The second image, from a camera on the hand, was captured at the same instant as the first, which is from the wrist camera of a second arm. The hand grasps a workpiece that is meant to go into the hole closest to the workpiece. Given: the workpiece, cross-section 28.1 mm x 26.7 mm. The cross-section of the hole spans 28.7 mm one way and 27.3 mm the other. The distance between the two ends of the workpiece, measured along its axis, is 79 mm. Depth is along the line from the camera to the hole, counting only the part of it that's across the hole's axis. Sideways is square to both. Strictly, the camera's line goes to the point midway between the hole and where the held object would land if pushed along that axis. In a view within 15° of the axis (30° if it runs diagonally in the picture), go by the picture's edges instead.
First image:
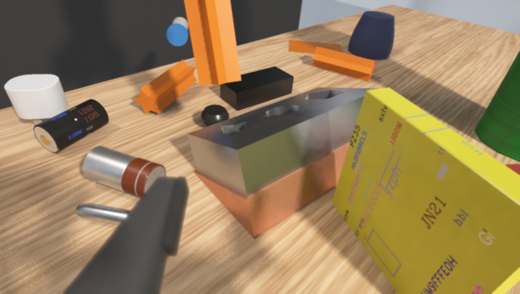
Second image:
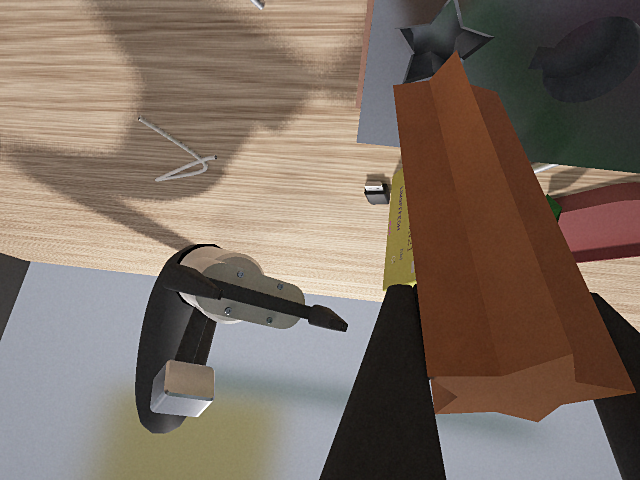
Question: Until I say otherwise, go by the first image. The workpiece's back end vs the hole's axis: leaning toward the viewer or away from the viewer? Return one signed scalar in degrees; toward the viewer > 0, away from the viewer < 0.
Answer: -2

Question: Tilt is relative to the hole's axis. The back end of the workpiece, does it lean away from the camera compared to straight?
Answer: Yes

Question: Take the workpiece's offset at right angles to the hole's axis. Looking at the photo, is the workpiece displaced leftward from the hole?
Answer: Yes

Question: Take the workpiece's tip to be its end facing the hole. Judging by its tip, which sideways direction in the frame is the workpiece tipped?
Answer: Left

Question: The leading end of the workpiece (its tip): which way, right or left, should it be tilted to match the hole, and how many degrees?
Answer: Right, 3°

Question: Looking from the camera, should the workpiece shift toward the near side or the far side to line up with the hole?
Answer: Far side

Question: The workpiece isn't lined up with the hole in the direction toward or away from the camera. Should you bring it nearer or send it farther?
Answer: Farther
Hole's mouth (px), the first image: (233, 128)
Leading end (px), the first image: (221, 82)
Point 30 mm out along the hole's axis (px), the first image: (224, 87)
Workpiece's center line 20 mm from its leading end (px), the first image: (216, 52)
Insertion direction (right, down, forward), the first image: [0.17, 0.92, 0.34]
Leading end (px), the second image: (440, 104)
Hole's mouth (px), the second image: (439, 49)
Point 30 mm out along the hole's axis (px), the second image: (446, 94)
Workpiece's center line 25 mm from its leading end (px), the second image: (454, 160)
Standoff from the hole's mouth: 34.1 mm
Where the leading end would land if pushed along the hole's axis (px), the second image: (433, 50)
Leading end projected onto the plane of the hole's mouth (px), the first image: (231, 129)
